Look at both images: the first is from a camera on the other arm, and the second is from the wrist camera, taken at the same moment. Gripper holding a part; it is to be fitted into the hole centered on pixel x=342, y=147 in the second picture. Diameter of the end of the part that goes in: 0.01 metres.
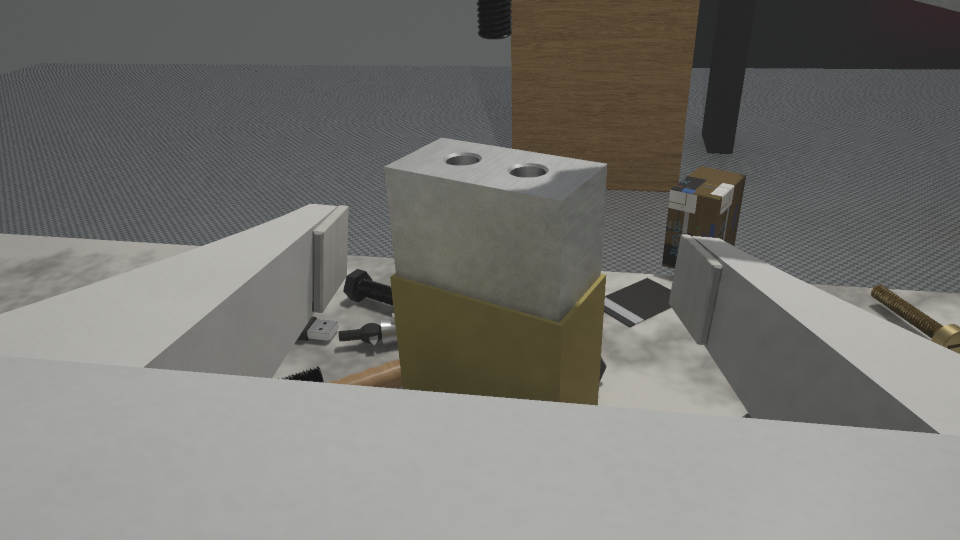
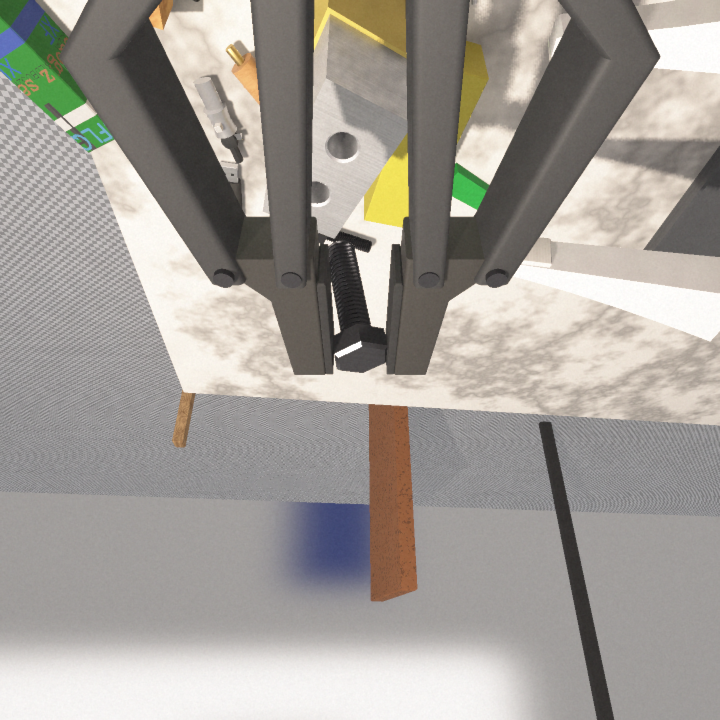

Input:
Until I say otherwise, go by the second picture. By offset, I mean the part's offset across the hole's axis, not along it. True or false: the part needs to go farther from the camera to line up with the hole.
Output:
False

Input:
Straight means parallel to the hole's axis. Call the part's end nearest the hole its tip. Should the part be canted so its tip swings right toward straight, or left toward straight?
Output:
Right

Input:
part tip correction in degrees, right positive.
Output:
9.5
